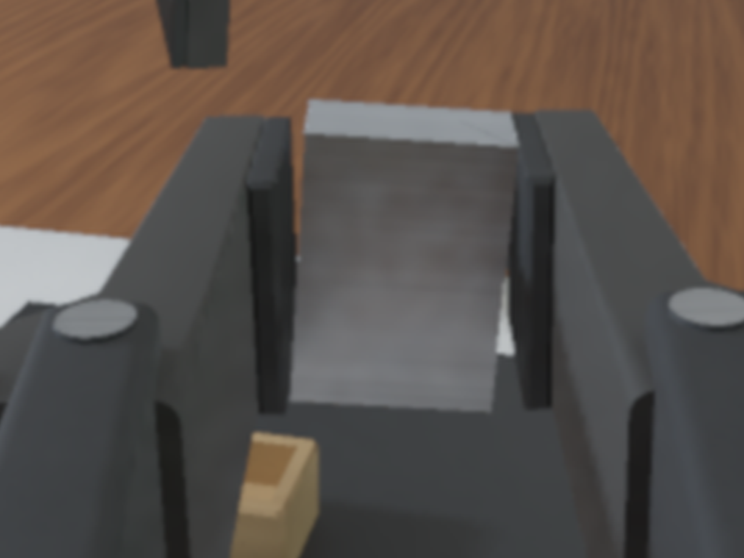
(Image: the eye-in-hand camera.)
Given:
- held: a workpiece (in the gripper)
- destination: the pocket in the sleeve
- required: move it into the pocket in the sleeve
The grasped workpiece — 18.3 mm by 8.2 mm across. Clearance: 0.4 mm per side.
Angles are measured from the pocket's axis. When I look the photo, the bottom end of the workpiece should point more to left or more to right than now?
right
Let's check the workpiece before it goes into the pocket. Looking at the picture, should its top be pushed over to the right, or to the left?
Left
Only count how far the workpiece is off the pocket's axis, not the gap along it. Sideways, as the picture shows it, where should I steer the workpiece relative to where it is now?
Further left
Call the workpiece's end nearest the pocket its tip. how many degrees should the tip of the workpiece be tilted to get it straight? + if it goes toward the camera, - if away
+2°
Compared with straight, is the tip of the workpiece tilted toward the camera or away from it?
The tip is tilted 2° away from the camera.
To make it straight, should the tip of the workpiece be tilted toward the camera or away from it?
The tip should be tilted 2° toward the camera.
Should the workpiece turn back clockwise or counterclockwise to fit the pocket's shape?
clockwise
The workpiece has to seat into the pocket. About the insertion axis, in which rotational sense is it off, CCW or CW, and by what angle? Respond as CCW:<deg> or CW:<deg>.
CCW:12
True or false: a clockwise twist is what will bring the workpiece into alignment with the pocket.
True
